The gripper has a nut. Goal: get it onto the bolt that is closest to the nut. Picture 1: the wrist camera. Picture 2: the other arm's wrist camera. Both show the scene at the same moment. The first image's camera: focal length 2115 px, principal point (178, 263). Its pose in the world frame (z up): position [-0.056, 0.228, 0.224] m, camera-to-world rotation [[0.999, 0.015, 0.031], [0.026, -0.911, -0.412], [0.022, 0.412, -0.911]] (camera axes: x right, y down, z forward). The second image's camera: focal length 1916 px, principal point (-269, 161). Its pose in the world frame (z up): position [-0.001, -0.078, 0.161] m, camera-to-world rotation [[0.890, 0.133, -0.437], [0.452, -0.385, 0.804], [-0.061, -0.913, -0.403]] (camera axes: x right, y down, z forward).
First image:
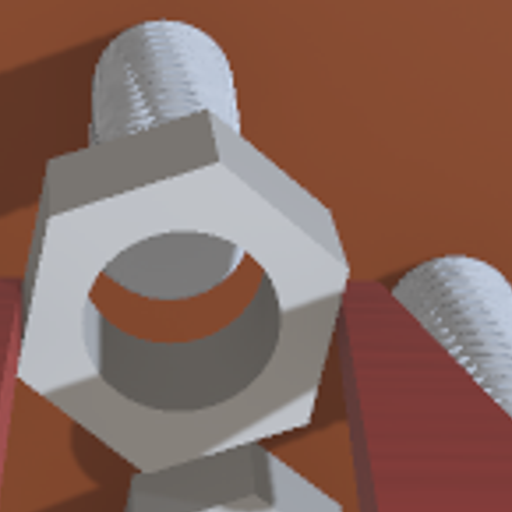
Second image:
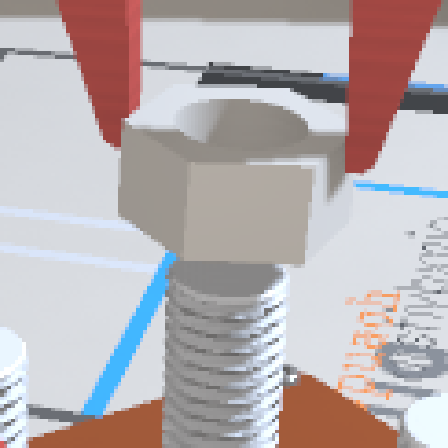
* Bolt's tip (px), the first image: (169, 227)
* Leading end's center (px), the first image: (172, 259)
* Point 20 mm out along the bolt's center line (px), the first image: (173, 321)
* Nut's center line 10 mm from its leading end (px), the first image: (179, 305)
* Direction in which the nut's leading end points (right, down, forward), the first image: [-0.06, -0.40, 0.92]
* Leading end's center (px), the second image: (231, 219)
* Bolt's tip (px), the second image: (227, 271)
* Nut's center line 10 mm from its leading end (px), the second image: (238, 149)
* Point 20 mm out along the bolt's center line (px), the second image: (234, 132)
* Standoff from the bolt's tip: 7.6 mm
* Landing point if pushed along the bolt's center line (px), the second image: (229, 271)
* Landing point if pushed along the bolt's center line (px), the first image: (171, 226)
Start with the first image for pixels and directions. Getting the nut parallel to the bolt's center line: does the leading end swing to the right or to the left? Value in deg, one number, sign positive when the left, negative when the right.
-2
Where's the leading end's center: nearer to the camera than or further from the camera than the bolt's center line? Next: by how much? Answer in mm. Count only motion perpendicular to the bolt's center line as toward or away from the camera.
0.2 mm nearer
